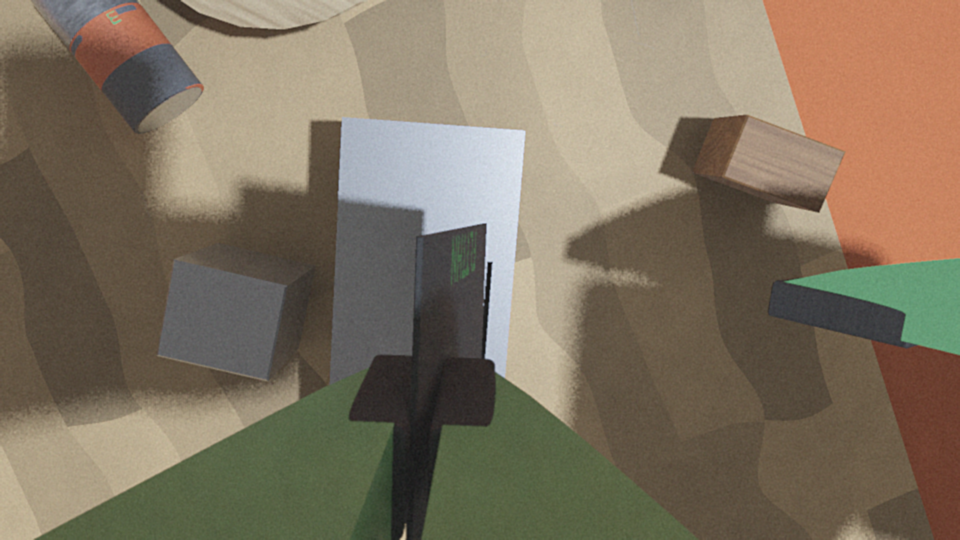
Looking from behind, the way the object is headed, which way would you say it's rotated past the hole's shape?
Counterclockwise.

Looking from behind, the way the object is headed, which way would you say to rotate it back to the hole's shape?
Clockwise.

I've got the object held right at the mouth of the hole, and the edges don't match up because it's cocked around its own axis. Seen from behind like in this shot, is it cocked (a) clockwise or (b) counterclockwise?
b

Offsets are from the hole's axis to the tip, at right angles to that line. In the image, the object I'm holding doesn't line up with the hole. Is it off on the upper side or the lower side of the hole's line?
upper

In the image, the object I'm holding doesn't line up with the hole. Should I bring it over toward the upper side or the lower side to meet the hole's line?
lower

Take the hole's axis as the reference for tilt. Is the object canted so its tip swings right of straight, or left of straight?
Right

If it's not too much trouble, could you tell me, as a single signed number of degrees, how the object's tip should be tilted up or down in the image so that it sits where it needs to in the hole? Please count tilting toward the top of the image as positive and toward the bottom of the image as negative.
+5°

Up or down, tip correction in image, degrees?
Up 5°

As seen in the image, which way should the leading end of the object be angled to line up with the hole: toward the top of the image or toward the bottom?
top
